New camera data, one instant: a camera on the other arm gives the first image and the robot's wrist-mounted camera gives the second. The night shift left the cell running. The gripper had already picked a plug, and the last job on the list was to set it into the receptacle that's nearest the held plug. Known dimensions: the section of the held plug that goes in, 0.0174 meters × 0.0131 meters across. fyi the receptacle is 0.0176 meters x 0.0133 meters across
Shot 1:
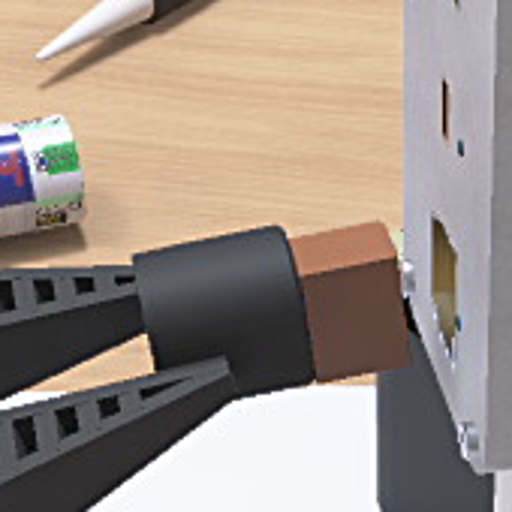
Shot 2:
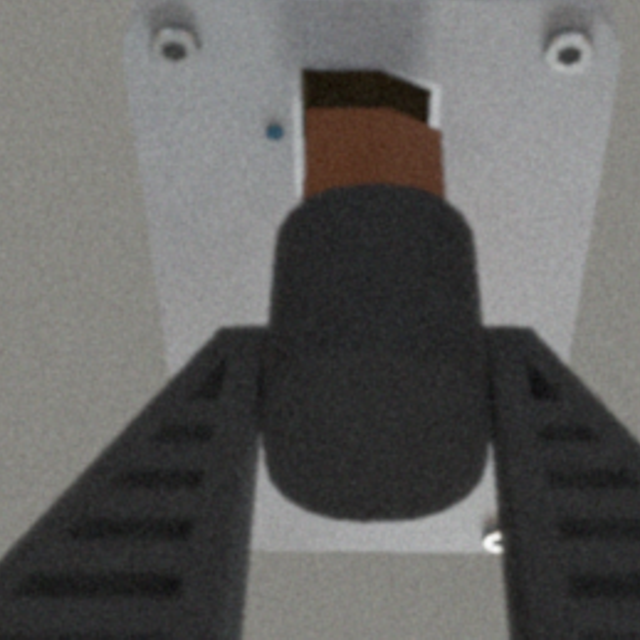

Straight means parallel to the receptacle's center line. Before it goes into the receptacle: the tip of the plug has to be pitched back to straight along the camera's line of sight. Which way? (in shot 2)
Toward the lens

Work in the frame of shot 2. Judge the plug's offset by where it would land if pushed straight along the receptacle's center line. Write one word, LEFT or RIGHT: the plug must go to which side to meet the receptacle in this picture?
LEFT
